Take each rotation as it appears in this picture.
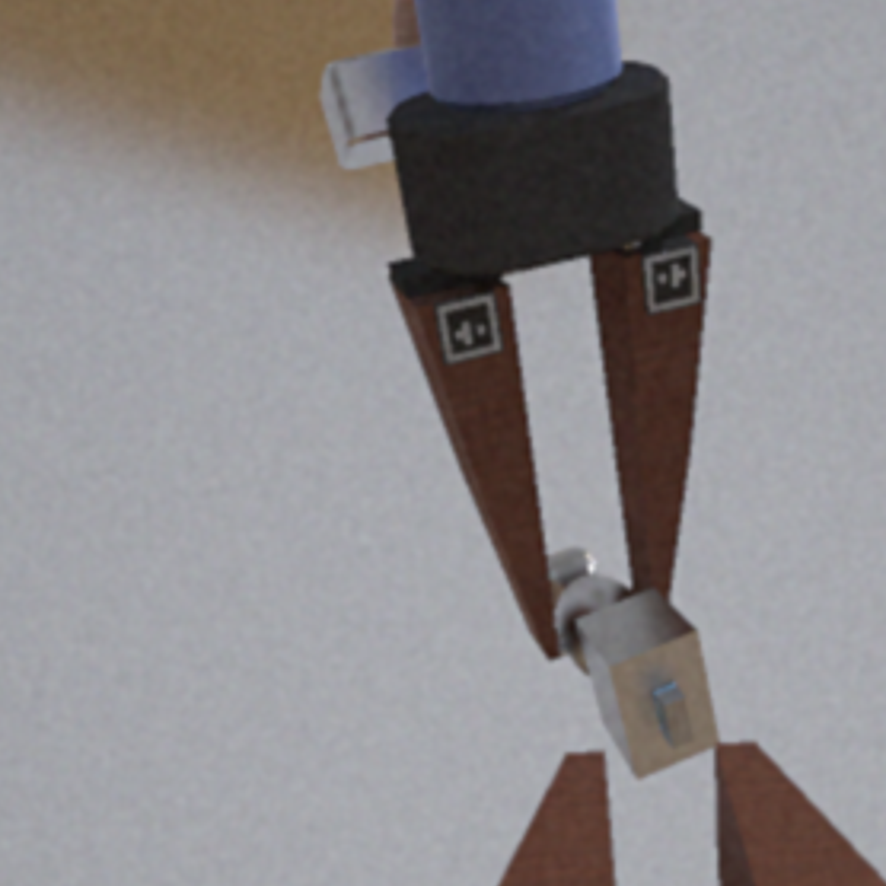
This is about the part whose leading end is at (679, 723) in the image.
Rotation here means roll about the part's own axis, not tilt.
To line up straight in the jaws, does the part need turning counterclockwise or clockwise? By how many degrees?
clockwise, 6°
